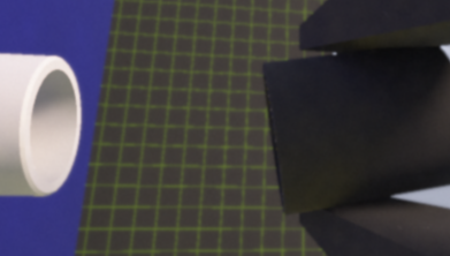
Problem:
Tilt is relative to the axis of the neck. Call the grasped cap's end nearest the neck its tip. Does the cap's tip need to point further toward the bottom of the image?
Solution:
No

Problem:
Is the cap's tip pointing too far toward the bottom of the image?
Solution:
Yes

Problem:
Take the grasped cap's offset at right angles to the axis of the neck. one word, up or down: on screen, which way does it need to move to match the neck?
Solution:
up

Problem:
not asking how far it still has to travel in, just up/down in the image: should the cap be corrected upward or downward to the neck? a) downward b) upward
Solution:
b
